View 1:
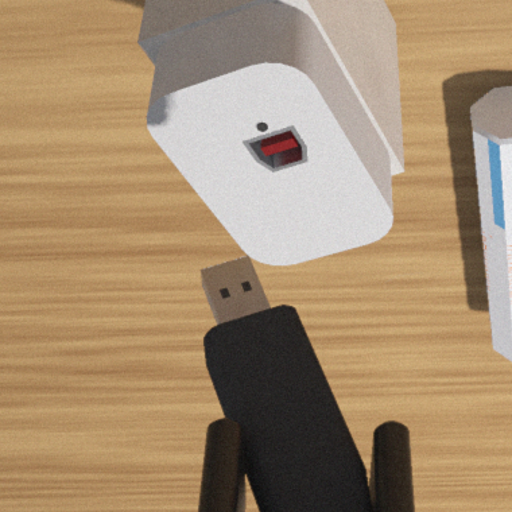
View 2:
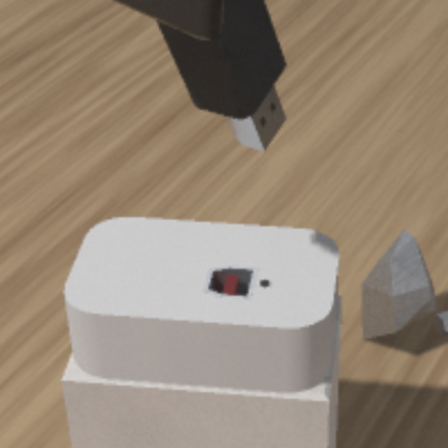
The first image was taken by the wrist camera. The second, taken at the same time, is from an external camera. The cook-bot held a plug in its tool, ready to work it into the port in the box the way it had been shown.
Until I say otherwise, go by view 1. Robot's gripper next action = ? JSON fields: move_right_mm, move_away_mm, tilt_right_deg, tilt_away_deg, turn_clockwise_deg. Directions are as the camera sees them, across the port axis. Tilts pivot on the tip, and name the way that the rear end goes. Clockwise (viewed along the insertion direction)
{"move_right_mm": 7.6, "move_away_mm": 1.5, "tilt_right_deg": -22, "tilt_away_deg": -2, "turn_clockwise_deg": -25}
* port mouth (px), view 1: (279, 150)
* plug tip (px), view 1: (225, 274)
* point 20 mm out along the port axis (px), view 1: (274, 235)
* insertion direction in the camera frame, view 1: [0.00, -0.74, 0.67]
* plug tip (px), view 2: (259, 131)
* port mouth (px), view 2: (230, 281)
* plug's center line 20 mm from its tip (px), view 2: (227, 51)
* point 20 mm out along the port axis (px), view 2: (227, 194)
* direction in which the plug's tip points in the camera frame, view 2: [0.24, 0.54, 0.81]
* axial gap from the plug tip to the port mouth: 30 mm
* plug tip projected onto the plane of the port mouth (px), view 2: (260, 265)
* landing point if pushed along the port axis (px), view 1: (237, 141)
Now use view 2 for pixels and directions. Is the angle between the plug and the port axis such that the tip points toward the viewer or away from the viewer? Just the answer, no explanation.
away
